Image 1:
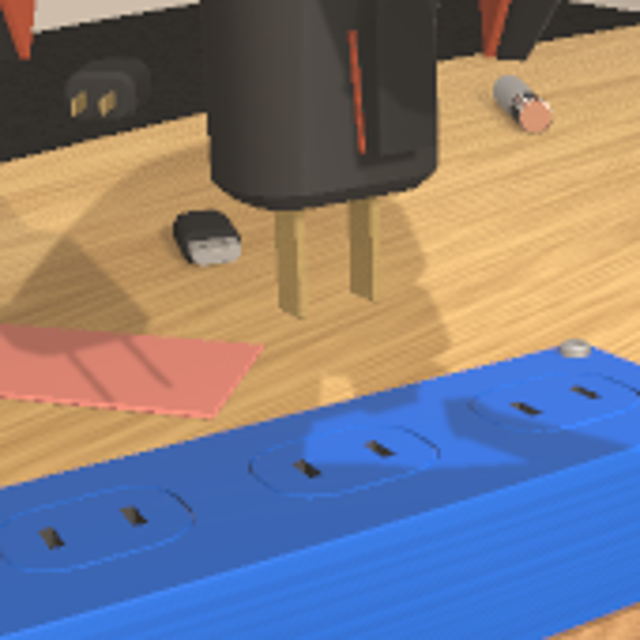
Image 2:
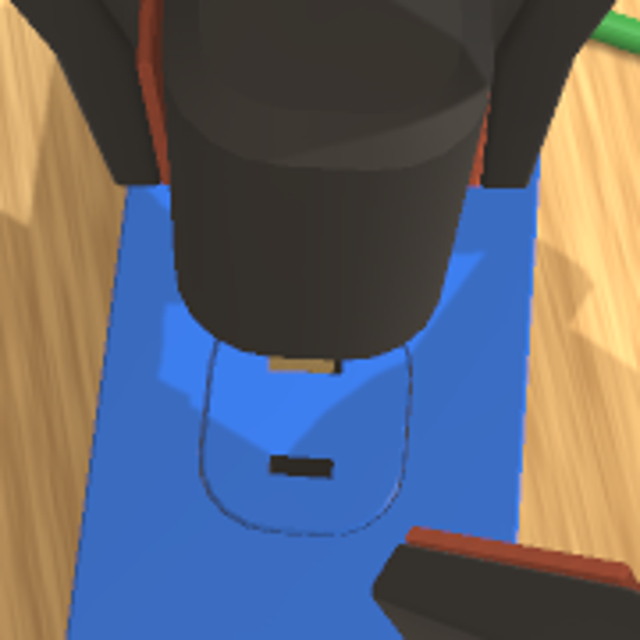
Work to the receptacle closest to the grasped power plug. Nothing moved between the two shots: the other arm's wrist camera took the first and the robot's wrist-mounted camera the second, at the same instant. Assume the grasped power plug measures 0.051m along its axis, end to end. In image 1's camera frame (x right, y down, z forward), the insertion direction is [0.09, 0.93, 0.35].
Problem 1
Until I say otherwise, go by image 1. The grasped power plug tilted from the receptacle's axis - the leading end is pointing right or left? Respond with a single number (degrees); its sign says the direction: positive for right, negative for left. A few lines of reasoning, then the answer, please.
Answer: Leading end at (330, 306)
30 mm back along its center line: (322, 107)
If it were straight, that would be at (314, 106)
The difference has a component of 8.5 px right
At about 6.99 px/mm, that's 8.5 / 6.99 = 1.2 mm
Its rear end leans asin(1.2 / 30) = 2° that way, so its leading end points left
Answer: -2
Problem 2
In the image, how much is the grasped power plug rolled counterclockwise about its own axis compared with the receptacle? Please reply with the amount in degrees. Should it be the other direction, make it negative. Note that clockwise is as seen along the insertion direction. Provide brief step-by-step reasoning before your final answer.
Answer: Across its leading end, its midline runs from (289, 315) to (370, 296)
Matched to the receptacle, that would run from (288, 314) to (372, 297)
So it's rolled about 4° counterclockwise
Answer: +4
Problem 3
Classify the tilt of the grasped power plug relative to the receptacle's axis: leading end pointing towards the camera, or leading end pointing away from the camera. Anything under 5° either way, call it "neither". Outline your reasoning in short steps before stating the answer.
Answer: If it were straight, the grasped power plug would be seen about 74° from end-on
It's seen about 71° from end-on
Its rear end leans 74 - 71 = 3° towards the camera, so its leading end points away from the camera
Answer: neither
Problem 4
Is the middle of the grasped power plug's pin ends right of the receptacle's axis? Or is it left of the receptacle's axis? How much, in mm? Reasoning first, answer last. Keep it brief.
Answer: Leading end at (330, 306), receptacle at (343, 458)
Gap along the axis ≈ 24.9 mm
Pushed straight in, it lands at (343, 458)
Its miss has a component of 0.3 px left
Scale that way ≈ 6.4 px/mm
Offset = 0.3 / 6.4 = 0.0 mm
Answer: 0.0 mm
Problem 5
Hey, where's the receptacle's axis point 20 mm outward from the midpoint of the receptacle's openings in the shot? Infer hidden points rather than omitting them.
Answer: (333, 337)
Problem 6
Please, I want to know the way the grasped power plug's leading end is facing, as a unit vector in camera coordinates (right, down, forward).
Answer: [0.05, 0.92, 0.40]
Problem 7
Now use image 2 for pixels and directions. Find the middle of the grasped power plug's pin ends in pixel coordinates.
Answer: (301, 307)
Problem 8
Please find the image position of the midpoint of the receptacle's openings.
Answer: (306, 414)
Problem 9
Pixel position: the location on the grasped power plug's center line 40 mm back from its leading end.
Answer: (323, 47)
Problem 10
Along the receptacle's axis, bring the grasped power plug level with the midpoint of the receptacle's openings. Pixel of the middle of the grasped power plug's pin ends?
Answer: (305, 414)
